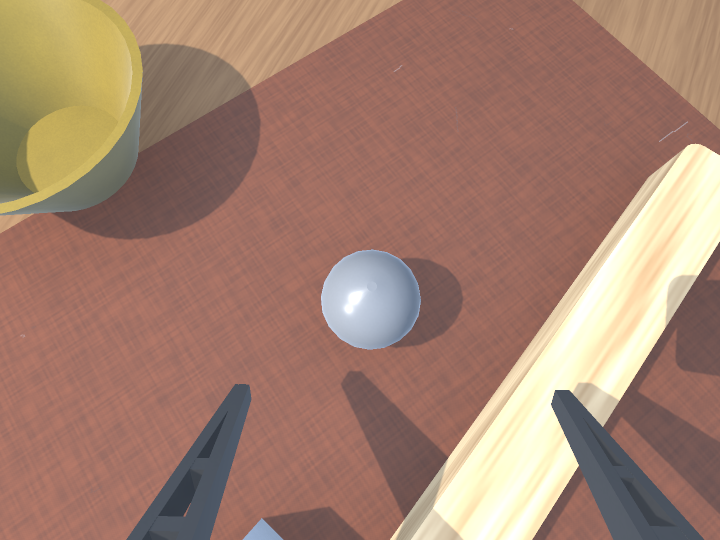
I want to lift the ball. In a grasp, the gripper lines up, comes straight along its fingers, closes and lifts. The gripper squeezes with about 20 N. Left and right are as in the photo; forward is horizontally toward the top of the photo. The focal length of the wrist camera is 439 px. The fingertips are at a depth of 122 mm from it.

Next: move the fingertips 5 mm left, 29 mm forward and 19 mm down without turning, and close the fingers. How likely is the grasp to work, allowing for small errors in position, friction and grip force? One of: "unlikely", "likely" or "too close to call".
likely

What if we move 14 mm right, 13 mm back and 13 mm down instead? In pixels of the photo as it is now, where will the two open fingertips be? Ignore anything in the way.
[305, 437] and [588, 442]

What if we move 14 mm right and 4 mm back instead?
[302, 405] and [607, 410]

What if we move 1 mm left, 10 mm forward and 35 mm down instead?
[272, 365] and [505, 369]

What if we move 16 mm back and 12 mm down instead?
[256, 448] and [542, 454]
